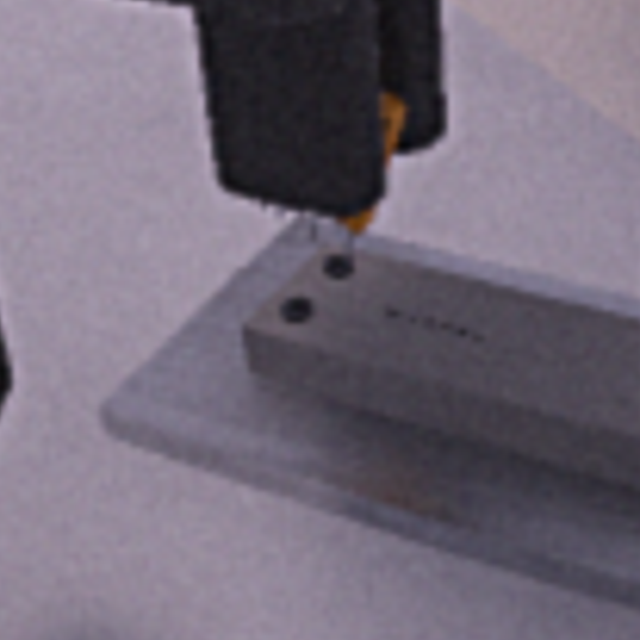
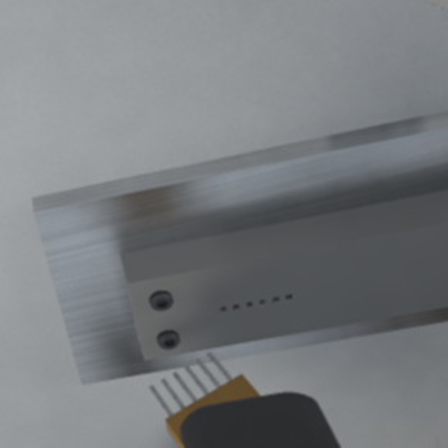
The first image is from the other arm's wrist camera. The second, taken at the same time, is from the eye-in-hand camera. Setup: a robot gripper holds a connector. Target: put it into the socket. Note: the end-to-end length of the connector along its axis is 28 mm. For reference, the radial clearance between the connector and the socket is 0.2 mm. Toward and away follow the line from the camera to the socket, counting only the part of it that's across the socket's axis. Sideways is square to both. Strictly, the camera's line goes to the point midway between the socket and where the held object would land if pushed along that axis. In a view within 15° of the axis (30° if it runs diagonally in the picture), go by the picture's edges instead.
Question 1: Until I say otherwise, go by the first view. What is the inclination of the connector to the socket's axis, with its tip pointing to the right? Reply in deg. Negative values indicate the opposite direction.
-13
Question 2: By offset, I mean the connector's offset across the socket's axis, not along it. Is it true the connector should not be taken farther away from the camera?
Yes
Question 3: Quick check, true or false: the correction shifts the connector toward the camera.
True
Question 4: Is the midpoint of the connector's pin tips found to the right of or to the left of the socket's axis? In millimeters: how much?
16 mm left
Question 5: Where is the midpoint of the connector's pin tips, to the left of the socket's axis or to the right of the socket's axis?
Left
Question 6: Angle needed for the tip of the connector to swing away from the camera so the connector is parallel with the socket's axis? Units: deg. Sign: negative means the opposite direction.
-17
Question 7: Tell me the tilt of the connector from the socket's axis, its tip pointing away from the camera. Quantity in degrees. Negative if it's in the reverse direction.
+17
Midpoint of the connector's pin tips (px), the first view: [304, 231]
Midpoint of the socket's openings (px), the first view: [435, 324]
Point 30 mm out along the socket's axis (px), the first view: [422, 122]
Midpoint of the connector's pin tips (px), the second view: [180, 369]
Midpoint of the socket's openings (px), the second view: [256, 303]
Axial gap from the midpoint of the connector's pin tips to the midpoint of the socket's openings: 11 mm
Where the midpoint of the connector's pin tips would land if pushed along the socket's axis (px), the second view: [165, 324]
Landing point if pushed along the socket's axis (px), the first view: [312, 297]
